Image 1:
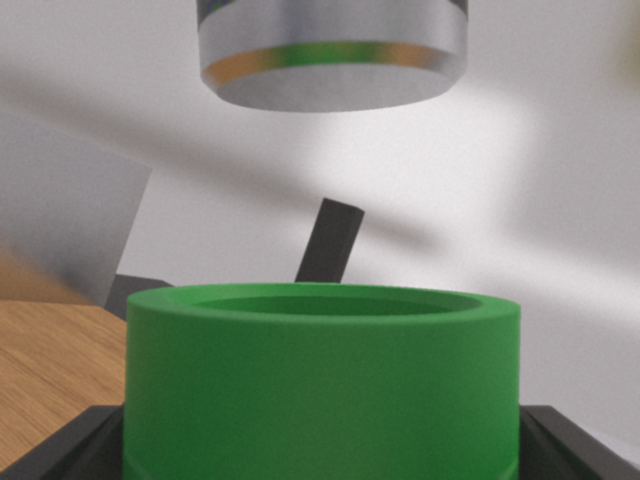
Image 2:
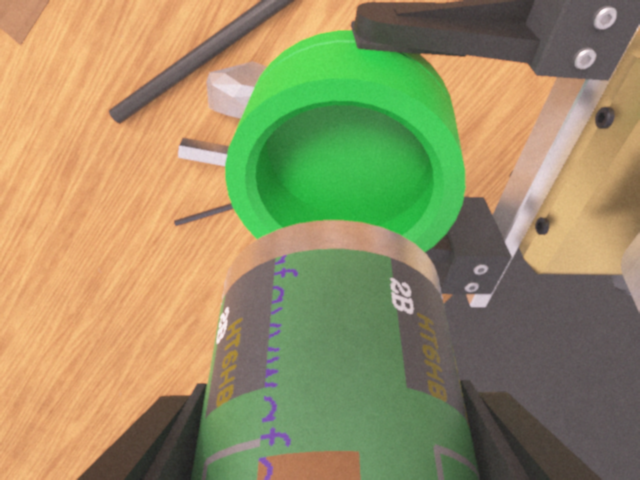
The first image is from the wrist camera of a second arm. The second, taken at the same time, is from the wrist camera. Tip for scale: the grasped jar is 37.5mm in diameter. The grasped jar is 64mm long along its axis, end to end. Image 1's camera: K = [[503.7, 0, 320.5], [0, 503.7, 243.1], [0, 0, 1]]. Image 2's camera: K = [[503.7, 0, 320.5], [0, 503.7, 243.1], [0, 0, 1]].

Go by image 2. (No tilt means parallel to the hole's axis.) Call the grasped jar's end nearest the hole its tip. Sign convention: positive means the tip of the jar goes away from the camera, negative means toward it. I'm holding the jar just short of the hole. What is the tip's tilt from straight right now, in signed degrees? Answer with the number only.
-3
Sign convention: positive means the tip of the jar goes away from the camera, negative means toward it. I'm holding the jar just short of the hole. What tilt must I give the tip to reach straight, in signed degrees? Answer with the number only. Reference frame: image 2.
3
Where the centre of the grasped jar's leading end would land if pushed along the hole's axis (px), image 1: (329, 295)
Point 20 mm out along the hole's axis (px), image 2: (335, 254)
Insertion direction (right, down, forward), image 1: [-0.02, 1.00, -0.01]
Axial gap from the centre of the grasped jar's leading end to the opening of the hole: 29.3 mm
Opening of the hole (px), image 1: (323, 295)
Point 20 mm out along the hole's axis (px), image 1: (326, 157)
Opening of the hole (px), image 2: (342, 191)
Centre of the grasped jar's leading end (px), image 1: (333, 94)
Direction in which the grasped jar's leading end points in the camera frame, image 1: [0.03, 0.99, 0.10]
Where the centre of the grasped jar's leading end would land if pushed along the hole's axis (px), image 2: (342, 189)
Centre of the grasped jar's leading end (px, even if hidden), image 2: (331, 287)
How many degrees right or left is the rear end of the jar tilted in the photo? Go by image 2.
6° right.
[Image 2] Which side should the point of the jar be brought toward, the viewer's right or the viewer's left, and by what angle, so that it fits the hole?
The viewer's right, 6°
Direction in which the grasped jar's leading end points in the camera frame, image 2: [0.00, -0.73, 0.68]
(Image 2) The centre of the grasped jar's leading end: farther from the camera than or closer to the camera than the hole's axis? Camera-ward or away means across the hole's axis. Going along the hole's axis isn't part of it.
Closer
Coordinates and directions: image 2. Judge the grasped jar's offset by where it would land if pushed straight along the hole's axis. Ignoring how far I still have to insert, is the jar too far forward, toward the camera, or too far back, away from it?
It's too far forward.
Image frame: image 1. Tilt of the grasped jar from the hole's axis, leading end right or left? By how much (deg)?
3° right
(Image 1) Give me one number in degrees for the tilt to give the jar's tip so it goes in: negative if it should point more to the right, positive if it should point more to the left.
+3°
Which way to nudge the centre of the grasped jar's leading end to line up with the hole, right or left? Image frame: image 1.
Left
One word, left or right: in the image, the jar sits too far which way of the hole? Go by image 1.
right
